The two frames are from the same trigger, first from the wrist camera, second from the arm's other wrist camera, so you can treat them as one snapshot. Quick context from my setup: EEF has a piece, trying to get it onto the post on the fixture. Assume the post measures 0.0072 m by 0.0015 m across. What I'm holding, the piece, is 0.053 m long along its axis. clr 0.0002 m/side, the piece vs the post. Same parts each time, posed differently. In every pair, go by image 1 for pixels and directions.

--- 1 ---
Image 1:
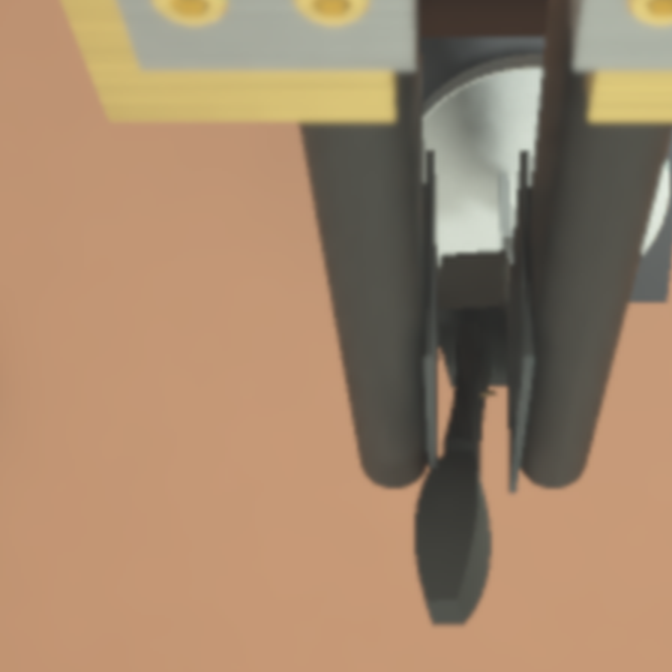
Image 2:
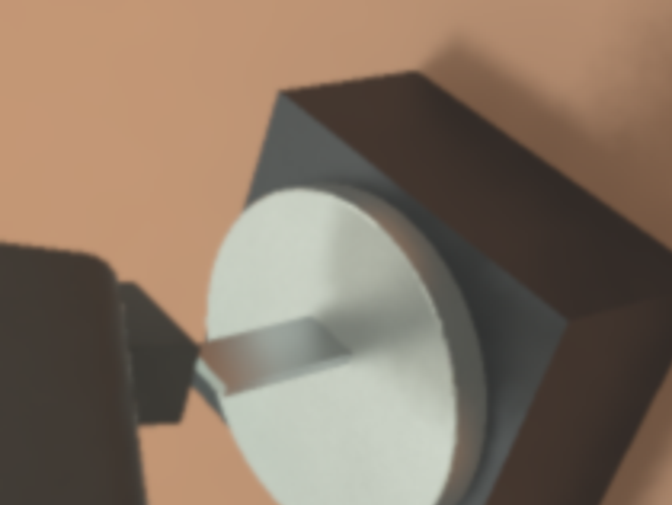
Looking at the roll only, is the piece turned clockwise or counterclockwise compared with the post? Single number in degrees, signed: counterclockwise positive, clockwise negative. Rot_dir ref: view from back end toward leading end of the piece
10

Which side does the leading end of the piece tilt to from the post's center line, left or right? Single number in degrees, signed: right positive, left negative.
6

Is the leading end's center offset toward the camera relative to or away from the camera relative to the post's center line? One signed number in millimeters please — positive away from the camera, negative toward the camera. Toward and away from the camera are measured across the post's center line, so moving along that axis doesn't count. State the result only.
1
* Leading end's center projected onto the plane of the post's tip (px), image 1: (481, 265)
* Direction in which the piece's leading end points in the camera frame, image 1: [0.09, -0.73, 0.68]
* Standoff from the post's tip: 6 mm

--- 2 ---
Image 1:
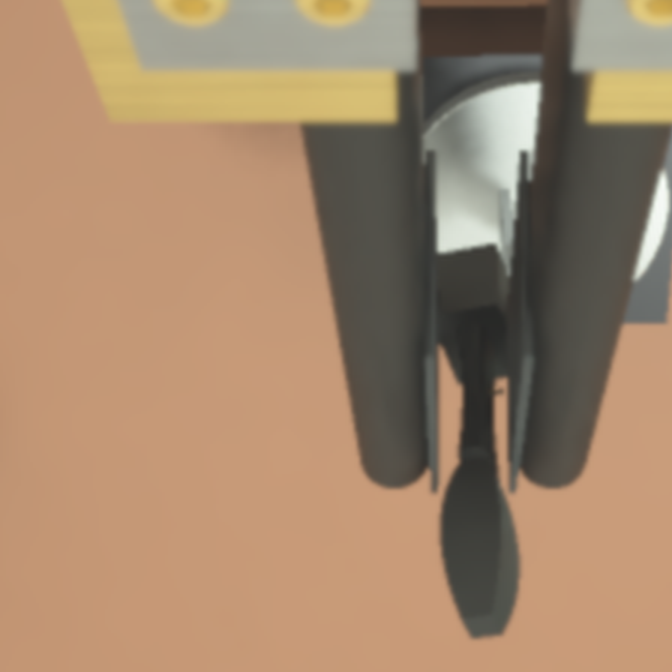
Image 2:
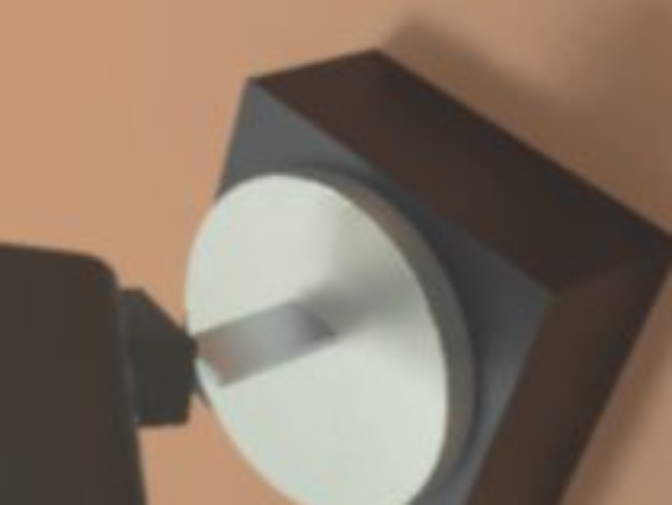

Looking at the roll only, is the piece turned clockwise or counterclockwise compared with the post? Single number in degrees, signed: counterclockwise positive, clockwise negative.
15

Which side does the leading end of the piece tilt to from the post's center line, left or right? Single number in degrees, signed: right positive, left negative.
3

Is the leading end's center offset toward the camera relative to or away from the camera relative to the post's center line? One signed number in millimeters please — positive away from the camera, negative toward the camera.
-2
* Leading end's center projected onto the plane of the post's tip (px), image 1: (474, 257)
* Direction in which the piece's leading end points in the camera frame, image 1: [0.00, -0.78, 0.62]
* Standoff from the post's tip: 7 mm

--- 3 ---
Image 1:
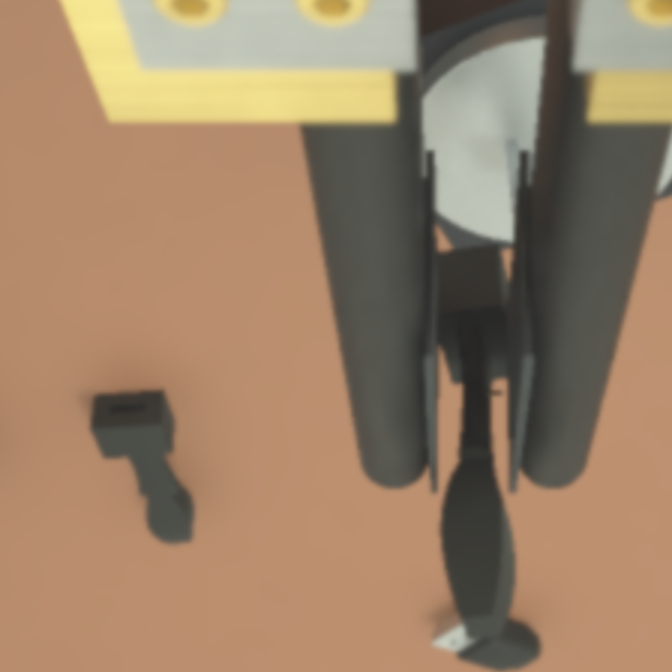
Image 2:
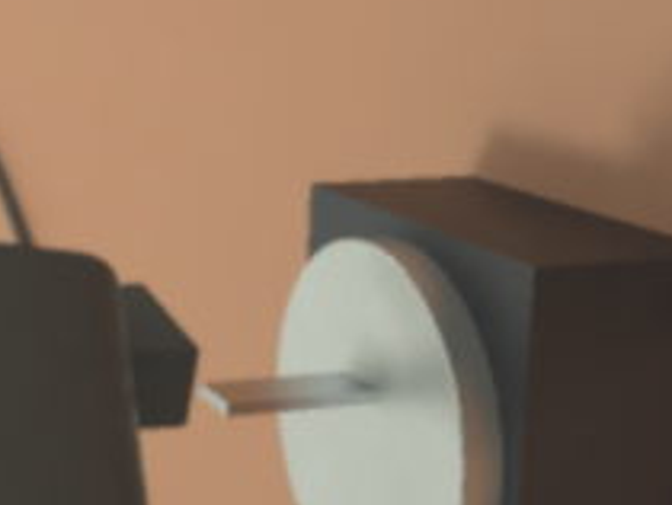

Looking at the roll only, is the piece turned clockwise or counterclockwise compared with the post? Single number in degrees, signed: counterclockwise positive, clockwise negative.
-13

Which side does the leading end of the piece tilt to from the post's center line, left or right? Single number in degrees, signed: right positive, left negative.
3

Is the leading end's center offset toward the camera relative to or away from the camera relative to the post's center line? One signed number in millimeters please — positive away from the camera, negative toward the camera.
-1
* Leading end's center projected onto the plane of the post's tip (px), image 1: (472, 244)
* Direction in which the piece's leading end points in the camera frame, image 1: [0.00, -0.78, 0.62]
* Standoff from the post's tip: 7 mm
